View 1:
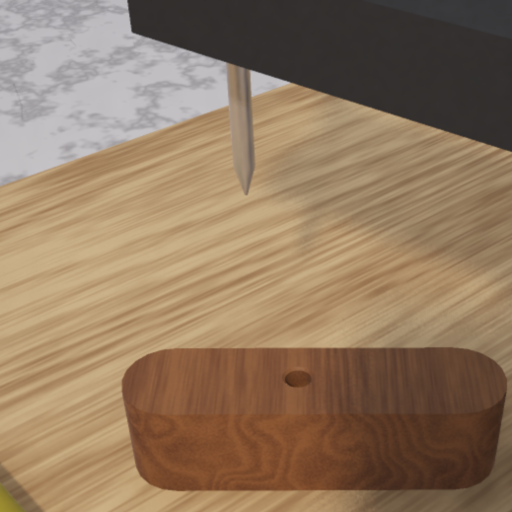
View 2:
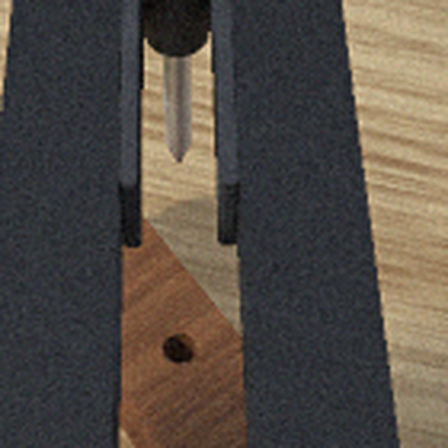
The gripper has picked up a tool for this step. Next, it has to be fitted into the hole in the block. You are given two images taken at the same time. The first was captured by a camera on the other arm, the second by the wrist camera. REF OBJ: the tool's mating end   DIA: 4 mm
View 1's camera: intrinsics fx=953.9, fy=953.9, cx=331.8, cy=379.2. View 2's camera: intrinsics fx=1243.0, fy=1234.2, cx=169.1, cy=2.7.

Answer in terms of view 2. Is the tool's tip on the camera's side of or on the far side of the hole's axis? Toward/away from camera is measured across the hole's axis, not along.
Far side
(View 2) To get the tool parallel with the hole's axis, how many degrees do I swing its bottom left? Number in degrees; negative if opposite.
1
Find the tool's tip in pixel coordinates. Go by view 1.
(246, 194)
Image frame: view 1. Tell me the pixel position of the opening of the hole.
(298, 376)
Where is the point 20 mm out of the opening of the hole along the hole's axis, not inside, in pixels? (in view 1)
(296, 299)
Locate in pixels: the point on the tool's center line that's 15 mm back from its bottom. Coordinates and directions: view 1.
(241, 119)
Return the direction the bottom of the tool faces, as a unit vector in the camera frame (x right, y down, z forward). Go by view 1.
[-0.01, 0.74, 0.67]
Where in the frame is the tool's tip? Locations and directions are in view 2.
(179, 162)
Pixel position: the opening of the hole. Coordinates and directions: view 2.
(180, 346)
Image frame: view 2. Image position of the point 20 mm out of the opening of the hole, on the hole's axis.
(180, 289)
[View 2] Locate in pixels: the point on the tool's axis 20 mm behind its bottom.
(177, 82)
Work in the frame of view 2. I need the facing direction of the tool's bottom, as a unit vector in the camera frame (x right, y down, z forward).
[0.01, 0.65, 0.76]
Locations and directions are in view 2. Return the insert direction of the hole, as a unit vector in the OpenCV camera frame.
[0.00, 0.66, 0.75]
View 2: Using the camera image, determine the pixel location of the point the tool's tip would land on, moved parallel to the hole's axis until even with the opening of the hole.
(177, 289)
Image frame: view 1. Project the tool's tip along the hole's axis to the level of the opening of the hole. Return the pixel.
(256, 358)
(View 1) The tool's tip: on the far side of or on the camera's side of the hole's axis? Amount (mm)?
6.4 mm to the far side
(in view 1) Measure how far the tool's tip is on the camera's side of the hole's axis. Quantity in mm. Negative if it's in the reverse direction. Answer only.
-6.4
